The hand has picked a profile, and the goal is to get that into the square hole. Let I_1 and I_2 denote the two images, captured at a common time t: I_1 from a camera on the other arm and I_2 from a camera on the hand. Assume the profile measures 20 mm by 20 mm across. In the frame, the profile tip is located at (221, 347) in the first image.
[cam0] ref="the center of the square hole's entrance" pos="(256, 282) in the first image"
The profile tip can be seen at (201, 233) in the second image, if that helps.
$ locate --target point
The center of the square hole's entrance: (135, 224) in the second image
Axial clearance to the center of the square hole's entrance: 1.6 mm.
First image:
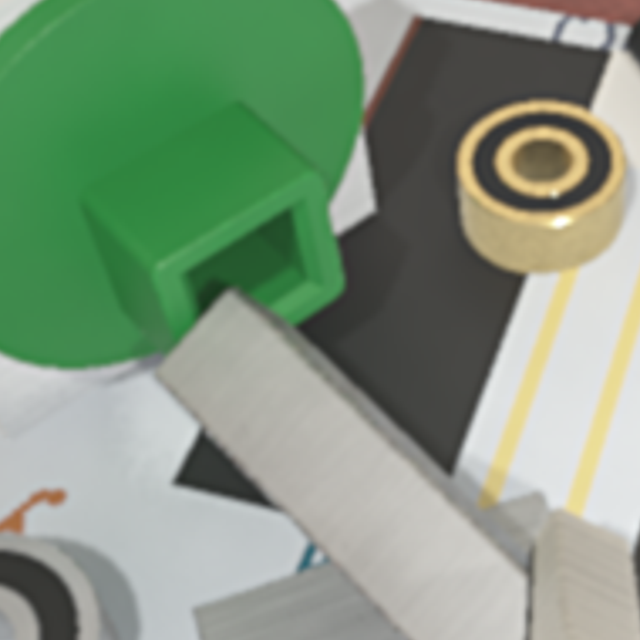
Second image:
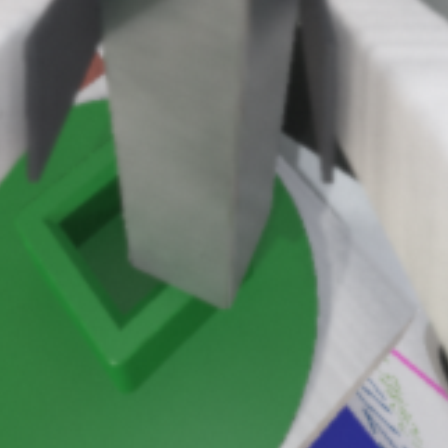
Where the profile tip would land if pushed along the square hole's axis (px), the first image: (216, 341)
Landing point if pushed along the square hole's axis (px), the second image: (202, 236)
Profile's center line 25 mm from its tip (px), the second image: (202, 171)

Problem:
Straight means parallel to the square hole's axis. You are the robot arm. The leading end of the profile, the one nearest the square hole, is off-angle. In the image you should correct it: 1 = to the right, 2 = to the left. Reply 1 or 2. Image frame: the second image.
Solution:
1

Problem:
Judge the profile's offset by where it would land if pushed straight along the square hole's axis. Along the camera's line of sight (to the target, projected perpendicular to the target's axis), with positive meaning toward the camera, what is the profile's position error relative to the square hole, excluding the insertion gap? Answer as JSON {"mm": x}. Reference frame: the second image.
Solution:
{"mm": 4.7}

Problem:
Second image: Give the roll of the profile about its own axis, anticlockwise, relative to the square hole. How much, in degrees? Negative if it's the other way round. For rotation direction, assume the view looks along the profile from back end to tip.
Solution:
25

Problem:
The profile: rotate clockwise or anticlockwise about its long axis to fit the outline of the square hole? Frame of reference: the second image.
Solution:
Clockwise

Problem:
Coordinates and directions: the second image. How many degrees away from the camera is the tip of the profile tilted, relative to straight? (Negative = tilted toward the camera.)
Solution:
-3°

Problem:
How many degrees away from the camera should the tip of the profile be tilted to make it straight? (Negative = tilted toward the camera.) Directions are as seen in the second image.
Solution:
3°
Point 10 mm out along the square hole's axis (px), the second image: (131, 204)
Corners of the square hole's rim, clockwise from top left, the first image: (192, 275), (297, 210), (314, 287), (216, 352)
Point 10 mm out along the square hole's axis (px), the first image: (291, 316)
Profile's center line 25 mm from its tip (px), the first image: (312, 439)
